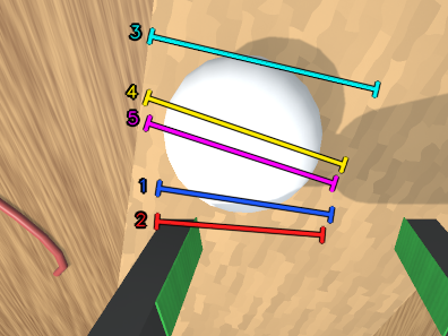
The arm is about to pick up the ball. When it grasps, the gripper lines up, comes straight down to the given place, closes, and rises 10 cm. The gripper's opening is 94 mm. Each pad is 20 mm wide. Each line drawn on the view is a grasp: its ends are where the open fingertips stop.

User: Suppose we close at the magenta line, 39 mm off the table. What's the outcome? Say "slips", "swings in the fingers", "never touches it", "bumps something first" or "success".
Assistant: success
